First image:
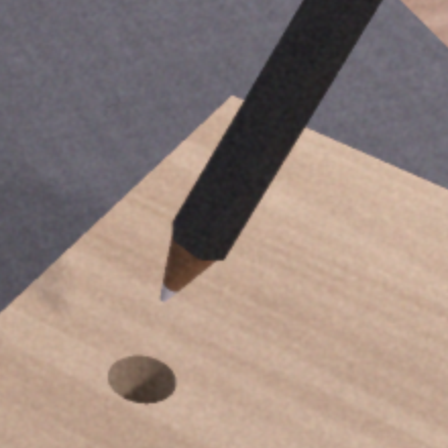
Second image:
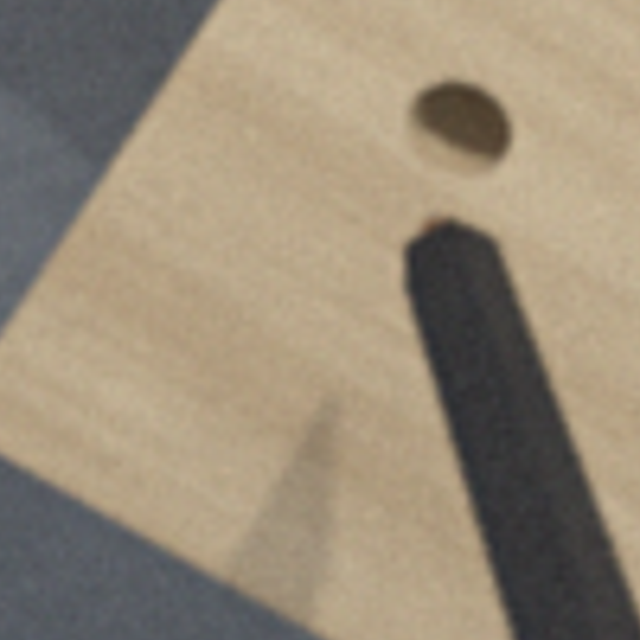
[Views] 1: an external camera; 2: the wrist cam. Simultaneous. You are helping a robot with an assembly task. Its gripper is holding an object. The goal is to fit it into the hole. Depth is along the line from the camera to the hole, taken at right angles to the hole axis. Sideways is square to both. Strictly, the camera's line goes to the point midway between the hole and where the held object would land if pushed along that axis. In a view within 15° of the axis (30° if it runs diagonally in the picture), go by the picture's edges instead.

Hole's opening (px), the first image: [142, 379]
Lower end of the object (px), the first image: [162, 300]
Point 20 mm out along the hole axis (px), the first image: [159, 250]
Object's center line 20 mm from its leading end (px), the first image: [242, 167]
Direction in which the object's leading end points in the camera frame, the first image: [-0.40, 0.79, 0.46]
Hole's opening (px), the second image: [458, 129]
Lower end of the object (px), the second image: [433, 215]
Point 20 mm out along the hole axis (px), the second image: [395, 256]
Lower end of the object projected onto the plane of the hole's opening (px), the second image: [472, 135]
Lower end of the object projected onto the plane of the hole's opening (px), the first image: [151, 382]
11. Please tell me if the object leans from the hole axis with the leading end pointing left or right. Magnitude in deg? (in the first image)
19.5° left
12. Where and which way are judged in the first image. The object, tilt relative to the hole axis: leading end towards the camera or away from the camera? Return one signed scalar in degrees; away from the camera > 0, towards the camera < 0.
-8.2
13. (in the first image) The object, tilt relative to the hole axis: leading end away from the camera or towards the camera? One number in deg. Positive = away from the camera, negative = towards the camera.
-8.2
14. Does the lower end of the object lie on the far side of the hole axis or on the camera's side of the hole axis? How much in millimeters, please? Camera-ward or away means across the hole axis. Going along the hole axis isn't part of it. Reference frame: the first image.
0 mm
